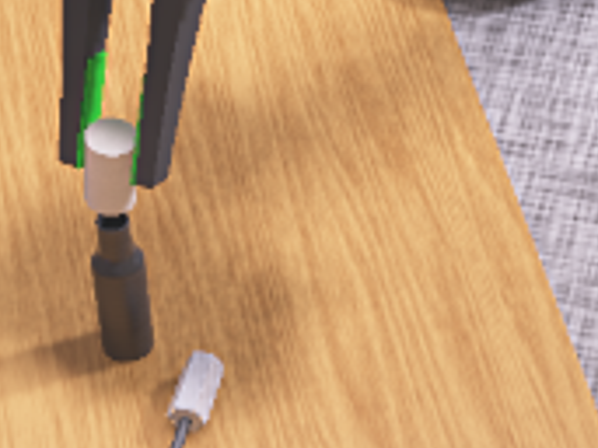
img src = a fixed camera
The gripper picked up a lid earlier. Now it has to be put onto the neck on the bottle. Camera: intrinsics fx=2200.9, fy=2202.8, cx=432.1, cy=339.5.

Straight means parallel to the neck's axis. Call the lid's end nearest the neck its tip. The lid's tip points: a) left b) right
a

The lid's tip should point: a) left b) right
b

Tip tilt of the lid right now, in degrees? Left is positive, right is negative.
+5.7°
